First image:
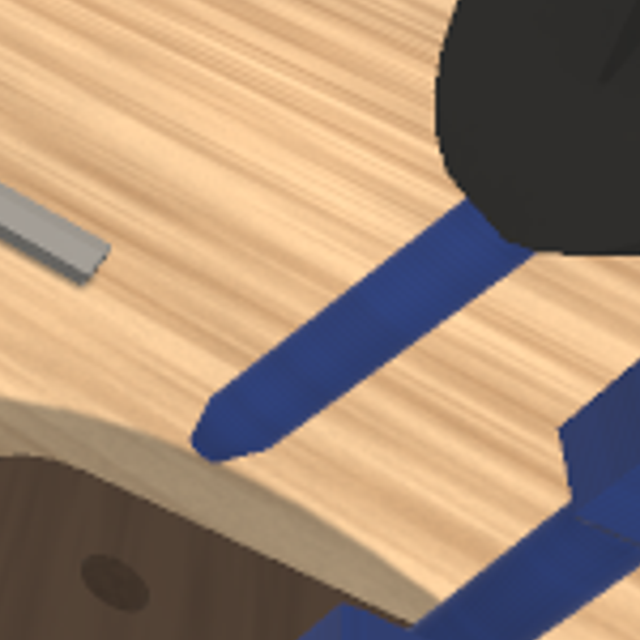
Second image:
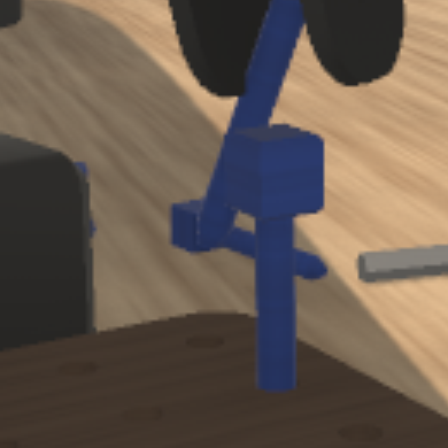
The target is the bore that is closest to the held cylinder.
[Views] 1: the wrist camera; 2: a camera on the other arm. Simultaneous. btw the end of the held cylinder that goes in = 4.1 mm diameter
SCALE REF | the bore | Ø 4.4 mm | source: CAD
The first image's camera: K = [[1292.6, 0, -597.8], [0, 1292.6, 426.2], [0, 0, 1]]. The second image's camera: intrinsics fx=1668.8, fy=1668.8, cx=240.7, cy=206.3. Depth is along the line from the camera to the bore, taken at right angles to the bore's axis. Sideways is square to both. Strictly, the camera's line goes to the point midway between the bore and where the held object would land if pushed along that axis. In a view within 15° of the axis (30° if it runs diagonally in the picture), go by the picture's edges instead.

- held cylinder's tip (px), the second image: (206, 246)
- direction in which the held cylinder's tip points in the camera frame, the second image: [-0.31, 0.88, 0.35]
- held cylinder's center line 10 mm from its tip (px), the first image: (362, 330)
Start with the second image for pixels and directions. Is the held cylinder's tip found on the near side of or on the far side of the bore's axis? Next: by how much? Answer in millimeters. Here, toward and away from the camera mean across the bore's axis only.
1.5 mm to the far side
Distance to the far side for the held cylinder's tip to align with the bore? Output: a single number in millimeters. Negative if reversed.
-1.5
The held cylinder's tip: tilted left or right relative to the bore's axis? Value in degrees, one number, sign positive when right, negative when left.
-19
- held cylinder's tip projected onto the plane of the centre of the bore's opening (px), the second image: (209, 337)
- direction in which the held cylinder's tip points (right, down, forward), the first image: [-0.49, 0.65, 0.58]
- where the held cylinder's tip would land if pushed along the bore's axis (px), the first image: (100, 563)
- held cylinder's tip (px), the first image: (202, 450)
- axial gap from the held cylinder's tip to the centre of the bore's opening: 10.7 mm
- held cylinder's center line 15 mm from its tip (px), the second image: (248, 124)
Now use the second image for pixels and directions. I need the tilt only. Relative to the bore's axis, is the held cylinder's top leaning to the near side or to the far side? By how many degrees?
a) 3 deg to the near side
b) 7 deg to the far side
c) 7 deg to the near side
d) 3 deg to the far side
c
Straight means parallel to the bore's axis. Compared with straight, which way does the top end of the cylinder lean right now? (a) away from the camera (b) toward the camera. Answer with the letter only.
b
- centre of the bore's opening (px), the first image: (114, 582)
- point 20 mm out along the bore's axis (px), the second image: (200, 167)
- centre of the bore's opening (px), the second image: (204, 341)
